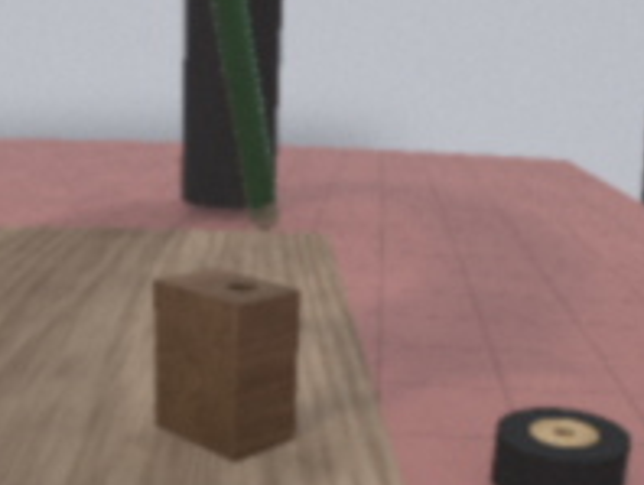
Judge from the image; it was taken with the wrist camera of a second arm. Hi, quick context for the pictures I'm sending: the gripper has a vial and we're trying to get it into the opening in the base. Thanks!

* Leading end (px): [266, 228]
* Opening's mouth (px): [242, 286]
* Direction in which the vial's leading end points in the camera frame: [0.16, 0.85, 0.51]
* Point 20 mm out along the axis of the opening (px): [243, 218]
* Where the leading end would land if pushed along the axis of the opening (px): [265, 293]
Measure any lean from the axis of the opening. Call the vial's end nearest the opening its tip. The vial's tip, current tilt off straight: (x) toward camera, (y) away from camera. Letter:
y
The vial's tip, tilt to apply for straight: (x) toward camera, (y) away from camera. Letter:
x
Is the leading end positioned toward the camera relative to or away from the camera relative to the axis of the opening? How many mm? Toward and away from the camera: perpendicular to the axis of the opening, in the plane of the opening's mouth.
Unclear from this view: probably between 13 mm toward and 3 mm away. A closer look or another angle would help.
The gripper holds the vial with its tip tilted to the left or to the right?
The tip is tilted to the right.
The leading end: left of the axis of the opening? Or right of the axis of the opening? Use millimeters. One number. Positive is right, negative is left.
+7
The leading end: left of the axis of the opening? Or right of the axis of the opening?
Right
